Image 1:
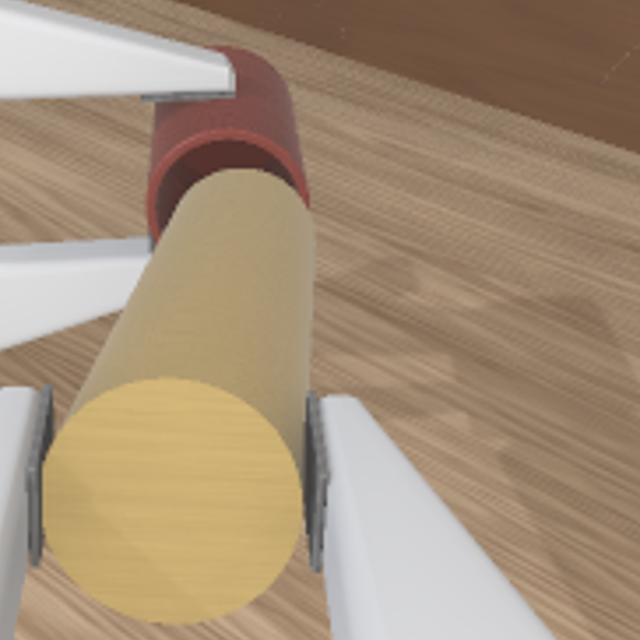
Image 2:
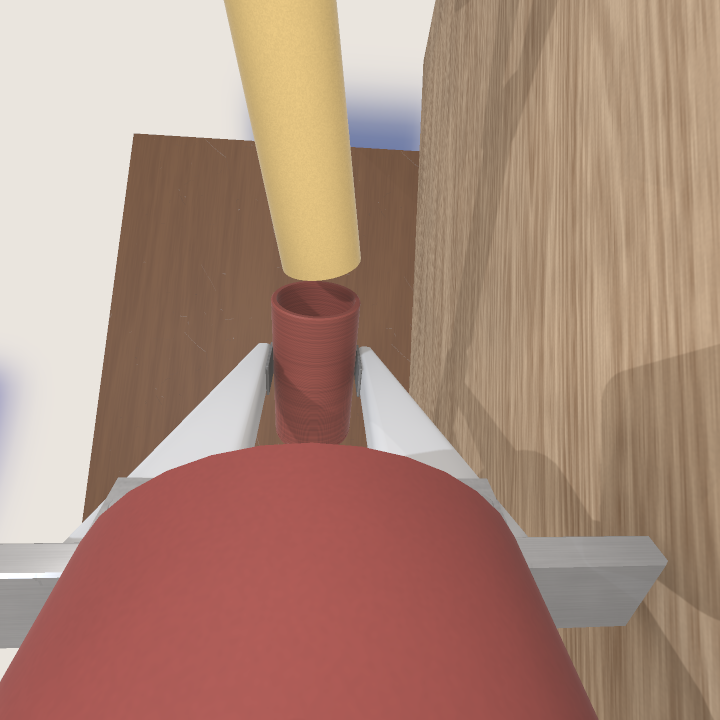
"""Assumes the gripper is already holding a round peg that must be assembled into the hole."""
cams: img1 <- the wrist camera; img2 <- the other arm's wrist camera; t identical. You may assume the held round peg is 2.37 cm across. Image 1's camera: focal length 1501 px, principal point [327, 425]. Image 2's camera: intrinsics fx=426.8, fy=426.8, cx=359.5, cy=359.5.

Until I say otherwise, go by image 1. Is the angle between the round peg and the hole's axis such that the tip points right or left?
right
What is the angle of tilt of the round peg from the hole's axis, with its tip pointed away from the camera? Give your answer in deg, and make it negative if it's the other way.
+10
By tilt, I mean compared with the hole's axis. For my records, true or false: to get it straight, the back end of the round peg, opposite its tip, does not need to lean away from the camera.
False
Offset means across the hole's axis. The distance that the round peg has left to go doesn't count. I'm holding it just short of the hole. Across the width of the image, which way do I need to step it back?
To the left.
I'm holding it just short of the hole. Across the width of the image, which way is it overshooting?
To the right.
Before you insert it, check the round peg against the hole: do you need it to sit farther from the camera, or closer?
Closer
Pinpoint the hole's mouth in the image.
[228, 209]
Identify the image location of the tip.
[242, 241]
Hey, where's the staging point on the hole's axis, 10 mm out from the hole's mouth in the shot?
[229, 231]
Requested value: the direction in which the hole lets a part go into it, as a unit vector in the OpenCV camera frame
[-0.07, -0.48, 0.87]
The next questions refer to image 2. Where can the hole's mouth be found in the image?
[316, 298]
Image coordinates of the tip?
[321, 261]
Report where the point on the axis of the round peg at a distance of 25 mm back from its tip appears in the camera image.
[308, 174]
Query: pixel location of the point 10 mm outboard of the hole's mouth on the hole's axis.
[317, 267]
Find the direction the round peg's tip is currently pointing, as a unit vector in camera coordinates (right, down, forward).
[0.09, 0.78, 0.62]
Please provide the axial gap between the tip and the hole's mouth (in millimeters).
11.0
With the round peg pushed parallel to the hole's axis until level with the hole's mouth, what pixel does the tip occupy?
[320, 295]
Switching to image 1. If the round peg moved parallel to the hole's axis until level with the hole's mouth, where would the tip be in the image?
[241, 216]
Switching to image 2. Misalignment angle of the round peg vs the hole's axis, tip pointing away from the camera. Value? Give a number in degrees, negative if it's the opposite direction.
+4
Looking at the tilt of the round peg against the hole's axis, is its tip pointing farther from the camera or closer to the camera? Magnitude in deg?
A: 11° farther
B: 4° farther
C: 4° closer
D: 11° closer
B
